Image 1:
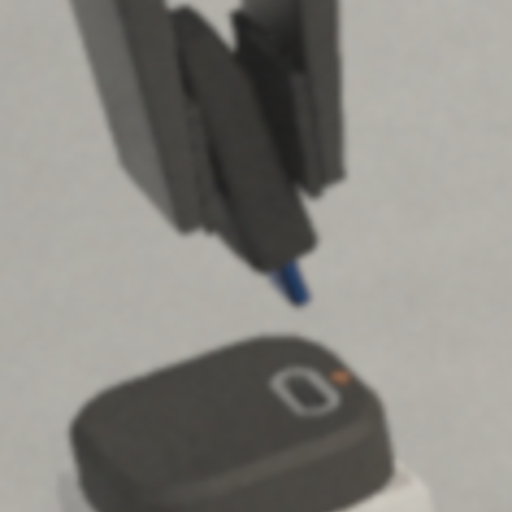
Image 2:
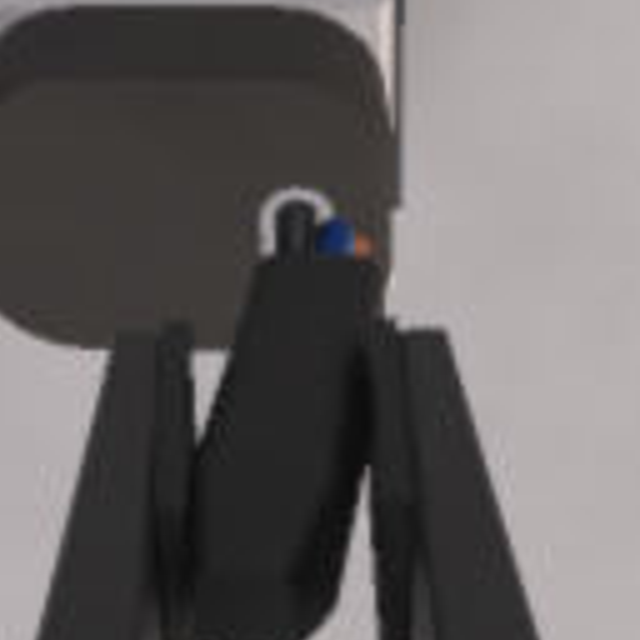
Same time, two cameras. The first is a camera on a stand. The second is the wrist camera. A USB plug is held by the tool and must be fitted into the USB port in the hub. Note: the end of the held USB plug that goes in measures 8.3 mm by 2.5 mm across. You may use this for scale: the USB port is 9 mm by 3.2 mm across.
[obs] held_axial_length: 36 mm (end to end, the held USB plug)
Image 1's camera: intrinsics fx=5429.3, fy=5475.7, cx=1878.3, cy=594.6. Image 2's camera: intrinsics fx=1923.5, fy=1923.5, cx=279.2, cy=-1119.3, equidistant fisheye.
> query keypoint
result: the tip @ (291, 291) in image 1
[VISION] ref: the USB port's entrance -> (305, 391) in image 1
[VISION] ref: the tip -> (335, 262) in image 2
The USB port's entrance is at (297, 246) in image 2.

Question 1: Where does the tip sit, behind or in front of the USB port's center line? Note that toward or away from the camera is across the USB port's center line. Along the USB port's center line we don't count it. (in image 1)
Behind
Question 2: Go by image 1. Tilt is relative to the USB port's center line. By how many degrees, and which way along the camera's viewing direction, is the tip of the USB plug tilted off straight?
3° away from the camera
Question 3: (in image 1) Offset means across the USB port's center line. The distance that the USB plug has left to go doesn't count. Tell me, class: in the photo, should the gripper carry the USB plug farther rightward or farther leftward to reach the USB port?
It should carry it farther leftward.
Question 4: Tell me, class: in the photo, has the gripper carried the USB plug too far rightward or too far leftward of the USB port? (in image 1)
It has carried it too far rightward.
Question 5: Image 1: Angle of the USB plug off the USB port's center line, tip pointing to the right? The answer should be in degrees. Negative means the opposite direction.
9
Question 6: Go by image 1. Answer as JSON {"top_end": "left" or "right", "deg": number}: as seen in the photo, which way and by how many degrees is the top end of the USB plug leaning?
{"top_end": "left", "deg": 9}
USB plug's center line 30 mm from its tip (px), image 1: (200, 73)
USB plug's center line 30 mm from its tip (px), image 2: (262, 546)
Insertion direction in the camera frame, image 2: [-0.01, 0.10, 1.00]
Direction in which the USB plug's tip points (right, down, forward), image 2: [0.16, 0.09, 0.98]
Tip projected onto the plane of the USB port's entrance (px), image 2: (330, 190)
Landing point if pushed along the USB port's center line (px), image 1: (306, 365)
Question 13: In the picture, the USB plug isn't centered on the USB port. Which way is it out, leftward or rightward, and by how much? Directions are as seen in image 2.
Rightward, 2.6 mm
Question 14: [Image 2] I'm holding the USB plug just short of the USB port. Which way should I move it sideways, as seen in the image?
Left.
